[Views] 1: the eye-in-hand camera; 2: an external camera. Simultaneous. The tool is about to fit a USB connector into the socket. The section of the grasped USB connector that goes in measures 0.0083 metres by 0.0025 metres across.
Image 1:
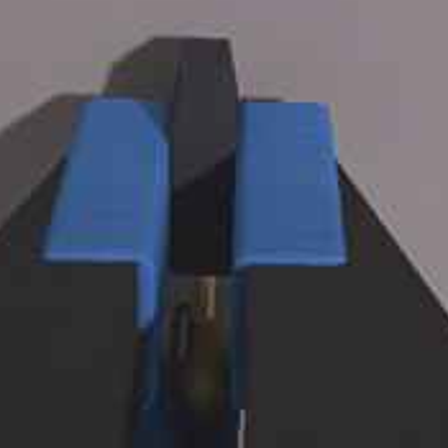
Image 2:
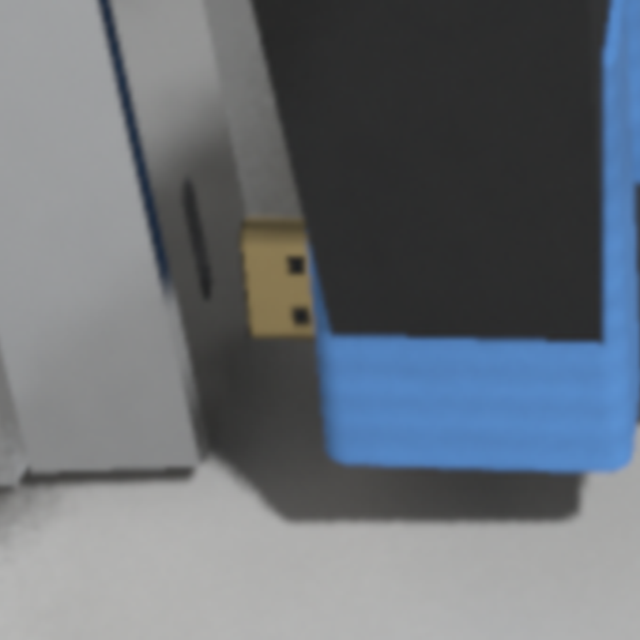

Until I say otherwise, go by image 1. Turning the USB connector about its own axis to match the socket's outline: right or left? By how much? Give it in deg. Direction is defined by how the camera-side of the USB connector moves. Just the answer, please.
0°
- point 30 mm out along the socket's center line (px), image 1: [184, 109]
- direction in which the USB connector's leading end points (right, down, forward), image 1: [-0.03, 0.93, 0.37]
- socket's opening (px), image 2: [197, 238]
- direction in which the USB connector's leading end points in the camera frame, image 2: [-0.99, 0.00, 0.17]
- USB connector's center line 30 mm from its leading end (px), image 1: [205, 61]
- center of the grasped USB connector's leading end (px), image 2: [246, 277]
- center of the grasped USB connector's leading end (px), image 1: [202, 298]
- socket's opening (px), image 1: [183, 329]
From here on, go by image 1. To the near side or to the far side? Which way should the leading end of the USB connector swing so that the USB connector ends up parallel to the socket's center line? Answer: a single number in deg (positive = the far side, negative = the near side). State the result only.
5
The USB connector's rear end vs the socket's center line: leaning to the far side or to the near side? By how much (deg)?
far side, 5°
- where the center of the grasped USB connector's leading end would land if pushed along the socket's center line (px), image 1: [202, 319]
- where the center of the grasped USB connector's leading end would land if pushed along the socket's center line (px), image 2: [195, 280]
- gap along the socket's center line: 3.1 mm
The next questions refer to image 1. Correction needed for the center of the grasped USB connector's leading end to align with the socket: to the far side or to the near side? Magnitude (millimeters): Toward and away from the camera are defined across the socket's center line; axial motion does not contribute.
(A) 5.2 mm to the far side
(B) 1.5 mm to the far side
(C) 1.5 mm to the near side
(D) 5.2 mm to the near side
C
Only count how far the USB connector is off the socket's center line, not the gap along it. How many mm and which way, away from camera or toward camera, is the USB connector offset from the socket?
1.5 mm away from the camera.
